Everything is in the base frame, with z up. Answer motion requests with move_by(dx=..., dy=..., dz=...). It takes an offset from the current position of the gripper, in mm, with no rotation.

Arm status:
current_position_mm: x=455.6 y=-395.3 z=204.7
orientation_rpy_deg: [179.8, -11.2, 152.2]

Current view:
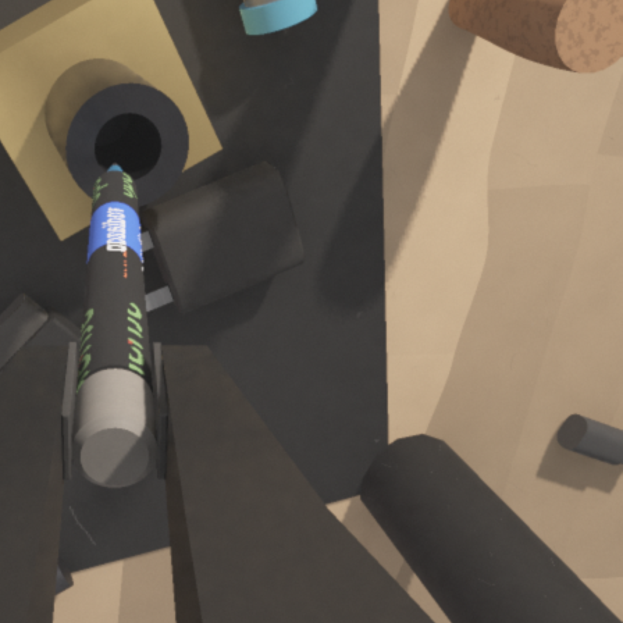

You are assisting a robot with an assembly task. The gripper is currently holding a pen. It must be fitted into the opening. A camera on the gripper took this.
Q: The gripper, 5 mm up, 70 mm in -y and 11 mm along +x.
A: move_by(dx=11.0, dy=-70.0, dz=5.0)
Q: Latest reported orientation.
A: [179.8, -11.2, 152.2]
